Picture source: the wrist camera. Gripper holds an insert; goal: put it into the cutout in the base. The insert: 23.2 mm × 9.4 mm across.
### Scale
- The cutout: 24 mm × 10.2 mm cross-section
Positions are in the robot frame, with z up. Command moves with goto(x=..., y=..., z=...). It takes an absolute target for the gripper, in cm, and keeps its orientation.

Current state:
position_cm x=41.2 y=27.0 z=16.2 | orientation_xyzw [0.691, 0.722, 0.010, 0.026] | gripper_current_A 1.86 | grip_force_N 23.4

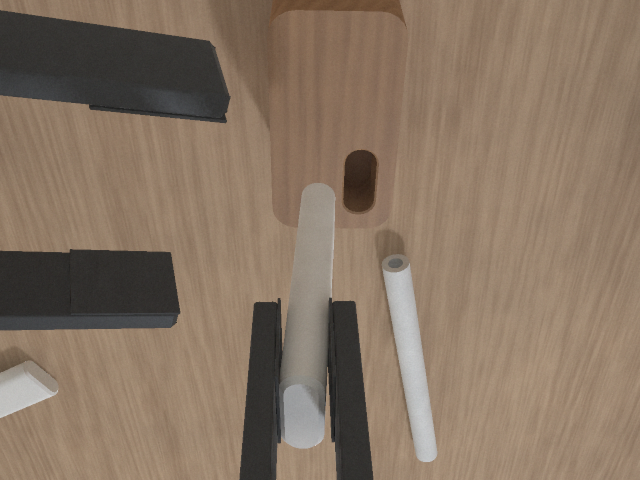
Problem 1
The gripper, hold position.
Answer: goto(x=41.2, y=27.0, z=16.2)

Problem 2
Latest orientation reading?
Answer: [0.691, 0.722, 0.010, 0.026]

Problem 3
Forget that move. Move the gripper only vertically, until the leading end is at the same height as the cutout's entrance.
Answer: goto(x=41.2, y=27.0, z=13.4)
